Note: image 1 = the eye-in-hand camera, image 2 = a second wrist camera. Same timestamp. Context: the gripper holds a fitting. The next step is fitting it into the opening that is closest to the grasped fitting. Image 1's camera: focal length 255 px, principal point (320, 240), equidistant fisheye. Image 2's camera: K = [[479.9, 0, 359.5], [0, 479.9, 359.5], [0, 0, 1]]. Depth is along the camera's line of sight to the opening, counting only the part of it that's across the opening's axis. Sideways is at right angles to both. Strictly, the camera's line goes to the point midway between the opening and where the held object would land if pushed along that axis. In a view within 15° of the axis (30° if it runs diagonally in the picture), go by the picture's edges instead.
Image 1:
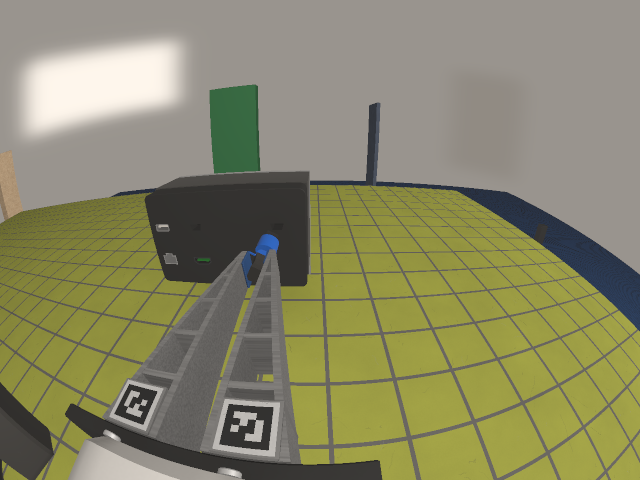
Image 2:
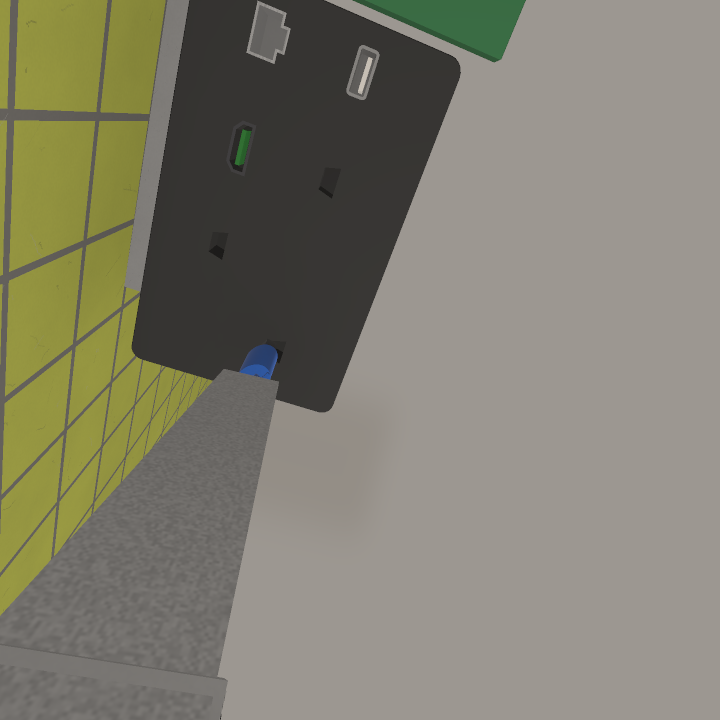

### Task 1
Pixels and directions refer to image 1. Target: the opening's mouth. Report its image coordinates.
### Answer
(276, 226)
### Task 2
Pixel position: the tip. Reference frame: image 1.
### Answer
(272, 234)
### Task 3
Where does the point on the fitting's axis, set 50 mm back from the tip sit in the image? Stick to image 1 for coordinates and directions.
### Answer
(258, 271)
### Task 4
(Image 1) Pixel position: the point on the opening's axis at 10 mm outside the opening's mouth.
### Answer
(274, 232)
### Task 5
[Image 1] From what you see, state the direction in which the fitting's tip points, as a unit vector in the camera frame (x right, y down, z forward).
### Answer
[-0.01, -0.43, 0.90]
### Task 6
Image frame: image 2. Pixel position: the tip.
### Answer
(266, 347)
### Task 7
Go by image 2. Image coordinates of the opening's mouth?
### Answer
(276, 350)
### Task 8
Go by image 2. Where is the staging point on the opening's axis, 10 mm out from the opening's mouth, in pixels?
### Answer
(272, 361)
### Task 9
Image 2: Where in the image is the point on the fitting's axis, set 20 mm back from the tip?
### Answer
(256, 370)
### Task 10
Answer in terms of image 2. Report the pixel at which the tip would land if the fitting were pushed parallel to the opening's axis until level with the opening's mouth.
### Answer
(268, 341)
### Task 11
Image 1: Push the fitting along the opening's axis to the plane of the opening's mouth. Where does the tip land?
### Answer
(273, 231)
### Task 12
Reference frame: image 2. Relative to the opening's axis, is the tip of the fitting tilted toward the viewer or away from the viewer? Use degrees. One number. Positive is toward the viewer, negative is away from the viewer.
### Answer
0
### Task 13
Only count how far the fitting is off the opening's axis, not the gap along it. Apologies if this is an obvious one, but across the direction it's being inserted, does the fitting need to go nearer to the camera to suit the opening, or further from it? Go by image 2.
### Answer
further
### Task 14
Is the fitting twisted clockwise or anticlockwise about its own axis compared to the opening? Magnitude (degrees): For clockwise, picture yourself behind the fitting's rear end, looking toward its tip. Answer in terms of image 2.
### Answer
Clockwise, 27°
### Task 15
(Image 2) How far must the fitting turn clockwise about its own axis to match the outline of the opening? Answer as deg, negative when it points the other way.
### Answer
-27
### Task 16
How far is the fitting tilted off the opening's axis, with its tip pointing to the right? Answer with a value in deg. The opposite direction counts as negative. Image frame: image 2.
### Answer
0
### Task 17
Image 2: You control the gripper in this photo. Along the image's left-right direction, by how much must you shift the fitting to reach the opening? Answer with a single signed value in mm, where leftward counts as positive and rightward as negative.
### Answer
-4 mm
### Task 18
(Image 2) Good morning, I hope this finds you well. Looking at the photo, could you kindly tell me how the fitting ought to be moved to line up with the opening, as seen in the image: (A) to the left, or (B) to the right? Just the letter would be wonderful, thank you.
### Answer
B
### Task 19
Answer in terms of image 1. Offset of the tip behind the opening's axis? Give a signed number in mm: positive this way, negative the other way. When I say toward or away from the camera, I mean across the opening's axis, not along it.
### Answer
5
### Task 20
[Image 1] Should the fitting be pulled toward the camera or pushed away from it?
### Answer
pulled
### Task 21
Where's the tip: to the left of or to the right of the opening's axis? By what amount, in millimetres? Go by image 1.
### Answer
Left, 1 mm
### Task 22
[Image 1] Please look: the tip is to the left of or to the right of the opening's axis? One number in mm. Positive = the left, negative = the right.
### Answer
1
